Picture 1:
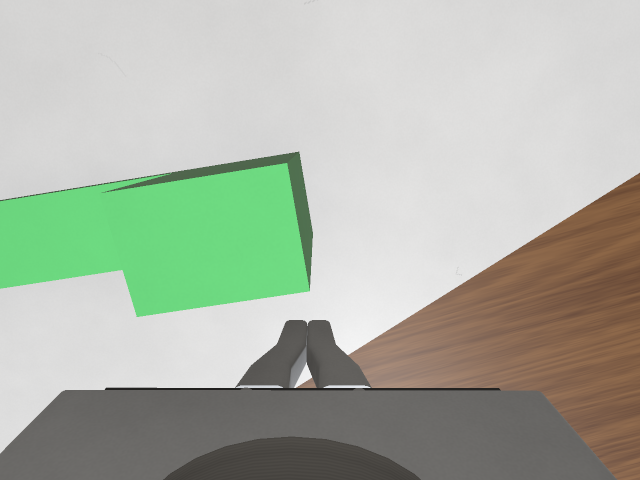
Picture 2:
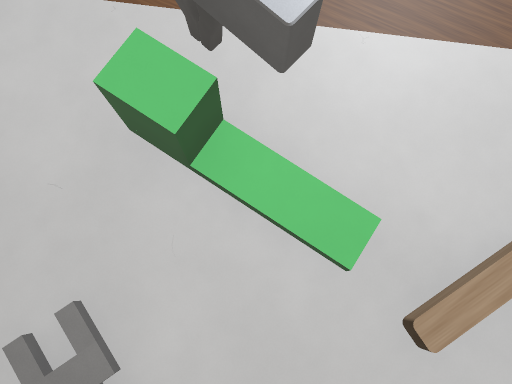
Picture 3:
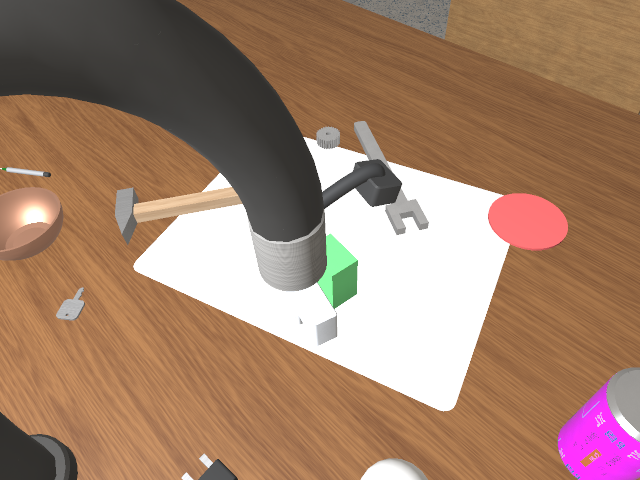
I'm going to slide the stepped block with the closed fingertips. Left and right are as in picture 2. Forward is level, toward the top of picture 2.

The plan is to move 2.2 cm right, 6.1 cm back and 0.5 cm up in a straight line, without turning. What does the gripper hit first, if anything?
The stepped block
